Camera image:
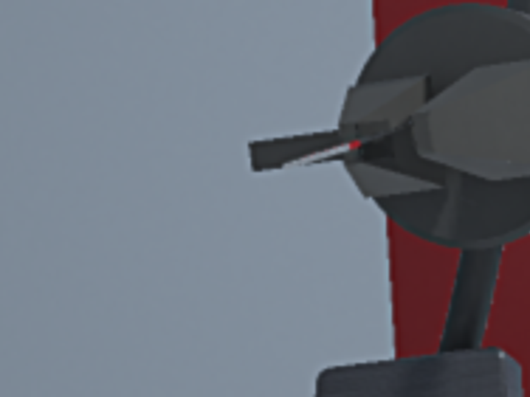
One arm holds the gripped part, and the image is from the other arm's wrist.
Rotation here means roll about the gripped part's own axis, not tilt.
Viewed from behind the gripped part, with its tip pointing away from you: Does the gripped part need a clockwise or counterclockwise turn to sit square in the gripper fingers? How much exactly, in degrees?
9.0° counterclockwise
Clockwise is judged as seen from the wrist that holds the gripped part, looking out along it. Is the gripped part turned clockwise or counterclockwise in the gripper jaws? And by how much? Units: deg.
9.0° clockwise
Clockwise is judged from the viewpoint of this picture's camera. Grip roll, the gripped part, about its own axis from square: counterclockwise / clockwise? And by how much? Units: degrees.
9.0° counterclockwise
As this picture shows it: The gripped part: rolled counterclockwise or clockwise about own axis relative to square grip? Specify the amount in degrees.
9.0° counterclockwise
